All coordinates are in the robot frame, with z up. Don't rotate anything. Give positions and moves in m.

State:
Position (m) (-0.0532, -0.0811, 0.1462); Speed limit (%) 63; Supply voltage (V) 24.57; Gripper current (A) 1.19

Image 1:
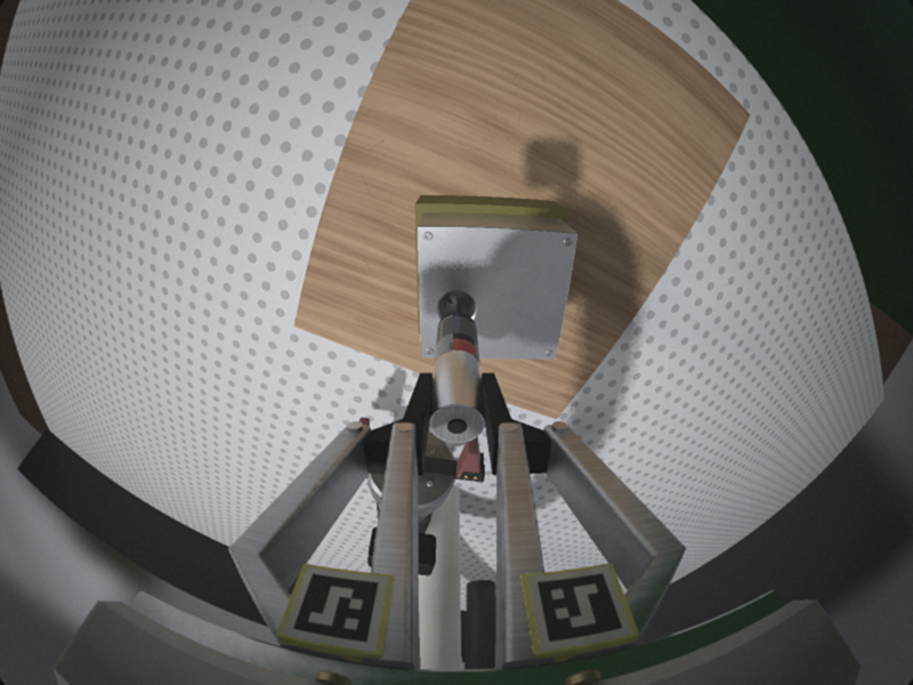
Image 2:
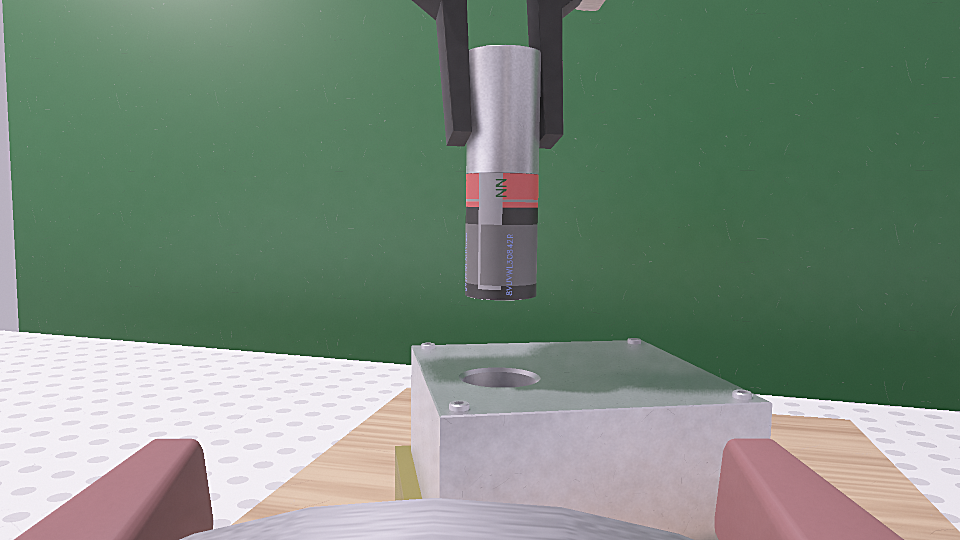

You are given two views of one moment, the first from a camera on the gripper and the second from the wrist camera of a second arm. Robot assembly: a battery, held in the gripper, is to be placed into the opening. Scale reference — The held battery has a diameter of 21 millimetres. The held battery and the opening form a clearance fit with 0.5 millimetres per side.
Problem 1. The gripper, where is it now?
(-0.0532, -0.0811, 0.1462)
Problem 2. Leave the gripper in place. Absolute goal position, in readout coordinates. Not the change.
(-0.0532, -0.0811, 0.1462)
